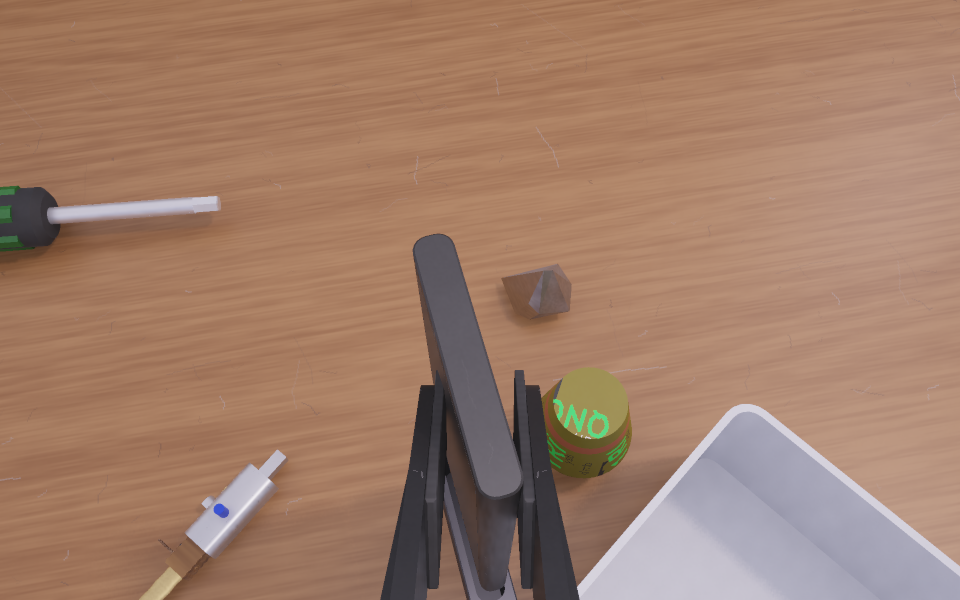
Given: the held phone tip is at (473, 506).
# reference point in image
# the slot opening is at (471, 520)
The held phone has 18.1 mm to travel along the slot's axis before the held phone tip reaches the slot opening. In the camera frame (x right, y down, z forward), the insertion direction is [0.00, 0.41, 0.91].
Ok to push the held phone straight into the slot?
Yes. It's lined up and straight, so slide it straight in.
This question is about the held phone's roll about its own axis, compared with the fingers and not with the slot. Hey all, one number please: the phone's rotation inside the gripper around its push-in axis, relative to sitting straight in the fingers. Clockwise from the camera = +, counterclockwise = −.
-15.4°
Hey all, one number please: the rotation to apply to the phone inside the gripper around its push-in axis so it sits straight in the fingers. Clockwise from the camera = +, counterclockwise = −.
15.4°
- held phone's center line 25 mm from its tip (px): (471, 486)
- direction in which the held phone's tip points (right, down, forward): [0.00, 0.42, 0.91]
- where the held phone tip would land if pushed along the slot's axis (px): (473, 518)
